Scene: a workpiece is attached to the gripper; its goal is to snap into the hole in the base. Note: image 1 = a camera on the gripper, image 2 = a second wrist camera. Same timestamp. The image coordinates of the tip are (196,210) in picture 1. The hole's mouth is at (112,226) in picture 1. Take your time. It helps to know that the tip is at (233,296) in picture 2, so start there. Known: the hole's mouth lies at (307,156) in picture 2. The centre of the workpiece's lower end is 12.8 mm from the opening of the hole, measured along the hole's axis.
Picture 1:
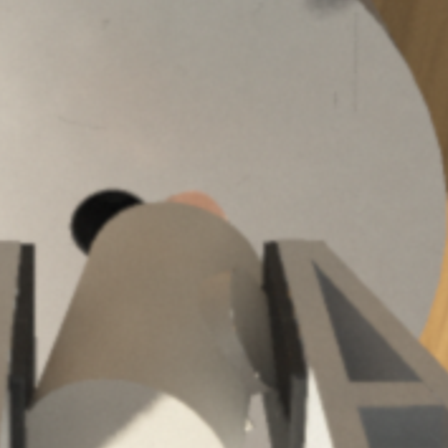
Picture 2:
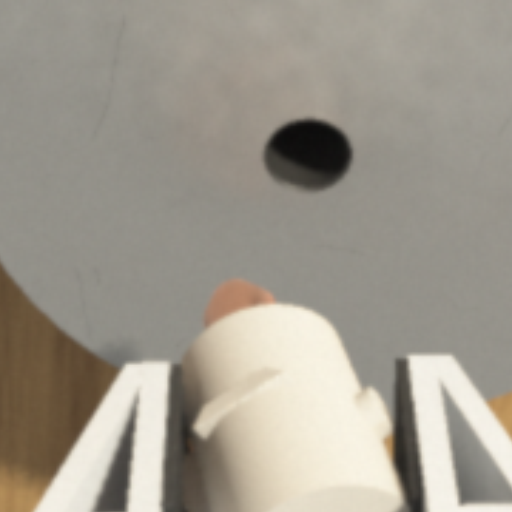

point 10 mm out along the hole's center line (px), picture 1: (113,275)
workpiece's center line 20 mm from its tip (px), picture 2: (275,415)
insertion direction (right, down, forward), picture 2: [-0.02, -0.64, 0.77]

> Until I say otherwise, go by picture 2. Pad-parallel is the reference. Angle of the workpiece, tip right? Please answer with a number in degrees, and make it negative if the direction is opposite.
-13
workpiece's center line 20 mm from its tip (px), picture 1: (164,325)

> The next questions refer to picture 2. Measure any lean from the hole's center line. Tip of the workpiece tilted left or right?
Left

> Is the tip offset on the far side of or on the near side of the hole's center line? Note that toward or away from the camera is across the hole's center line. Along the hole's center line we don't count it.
far side
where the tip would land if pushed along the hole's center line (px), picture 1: (187,151)
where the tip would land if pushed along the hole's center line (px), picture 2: (234,228)
